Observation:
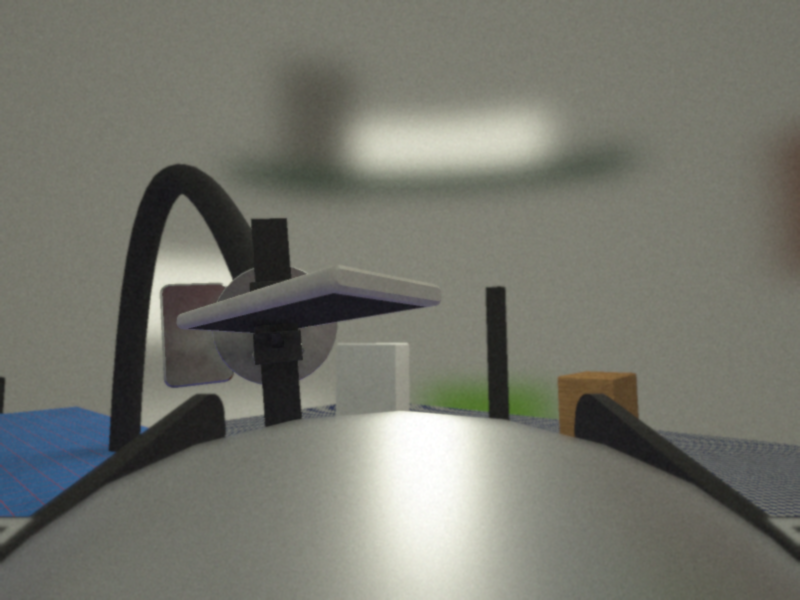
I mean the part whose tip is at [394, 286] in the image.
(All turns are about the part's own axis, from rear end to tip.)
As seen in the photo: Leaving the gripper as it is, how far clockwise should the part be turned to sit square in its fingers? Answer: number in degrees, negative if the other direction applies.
-7
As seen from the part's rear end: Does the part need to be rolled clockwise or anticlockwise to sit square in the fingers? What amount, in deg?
clockwise, 7°
